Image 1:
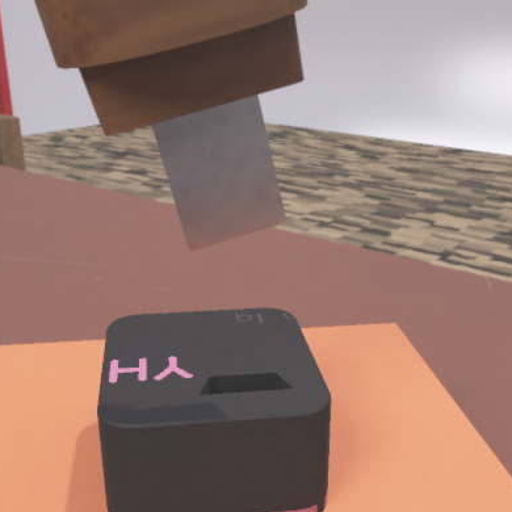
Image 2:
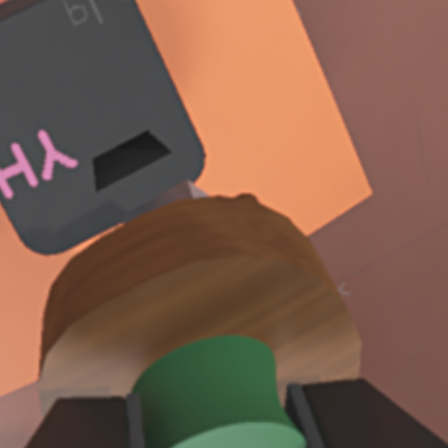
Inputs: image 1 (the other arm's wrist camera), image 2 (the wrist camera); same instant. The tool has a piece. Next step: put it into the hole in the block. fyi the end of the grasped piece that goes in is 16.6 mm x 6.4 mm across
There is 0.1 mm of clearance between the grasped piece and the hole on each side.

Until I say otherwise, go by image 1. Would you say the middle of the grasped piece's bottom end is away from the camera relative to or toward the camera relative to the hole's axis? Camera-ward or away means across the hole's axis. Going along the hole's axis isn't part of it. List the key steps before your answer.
Image 1: tip at [234, 231], hole at [244, 383]
Image 2: tip at [165, 210], hole at [127, 158]
Let g be the gap along the axis, d the offset away from image 1's camera, and s the offset to the right in image 1
s ≈ -1.4 mm
In image 1 it looks 24.9 mm out along the axis: 0.88 g + 0.47 d = 24.9
In image 2 it looks 10.6 mm out along the axis: 0.37 g - 0.86 d + 0.35 s = 10.6
Solving: g = 28.6 mm, d = -0.6 mm
So: toward

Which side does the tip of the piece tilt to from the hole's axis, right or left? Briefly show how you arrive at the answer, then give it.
Tip at [234, 231]
30 mm back along its center line: [184, 42]
If it were straight, that would be at [230, 36]
The difference has a component of 46.2 px left
At about 6.82 px/mm, that's 46.2 / 6.82 = 6.8 mm
Its back end leans asin(6.8 / 30) = 13° that way, so its tip points right
So: right

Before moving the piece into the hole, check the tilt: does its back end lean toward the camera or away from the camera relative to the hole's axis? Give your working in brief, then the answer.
If it were straight, the piece would be seen about 74° from end-on
It's seen about 71° from end-on
Its back end leans 74 - 71 = 3° toward the camera, so its tip points away from the camera
So: toward

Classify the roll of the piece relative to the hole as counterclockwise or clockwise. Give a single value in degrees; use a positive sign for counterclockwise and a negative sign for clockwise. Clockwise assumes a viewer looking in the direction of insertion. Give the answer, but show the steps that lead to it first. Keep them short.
Across its tip, its midline runs from [189, 245] to [277, 217]
Matched to the hole, that would run from [188, 243] to [279, 219]
So it's rolled about 7° counterclockwise
So: 7
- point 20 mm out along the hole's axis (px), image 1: [243, 278]
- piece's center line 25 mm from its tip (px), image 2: [182, 290]
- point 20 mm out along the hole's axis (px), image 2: [156, 188]
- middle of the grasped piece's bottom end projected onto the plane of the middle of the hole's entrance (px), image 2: [122, 164]
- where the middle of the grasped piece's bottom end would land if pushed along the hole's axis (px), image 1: [236, 385]

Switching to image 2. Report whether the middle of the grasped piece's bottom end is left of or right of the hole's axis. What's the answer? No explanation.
left
